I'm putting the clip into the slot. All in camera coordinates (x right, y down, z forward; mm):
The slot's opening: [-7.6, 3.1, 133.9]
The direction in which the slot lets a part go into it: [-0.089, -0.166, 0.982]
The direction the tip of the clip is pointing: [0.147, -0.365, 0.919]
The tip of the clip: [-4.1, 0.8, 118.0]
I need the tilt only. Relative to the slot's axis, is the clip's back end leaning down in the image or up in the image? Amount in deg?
12° down
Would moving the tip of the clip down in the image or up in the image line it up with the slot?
Down
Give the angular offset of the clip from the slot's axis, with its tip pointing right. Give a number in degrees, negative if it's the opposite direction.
13
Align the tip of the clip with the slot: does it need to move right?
No
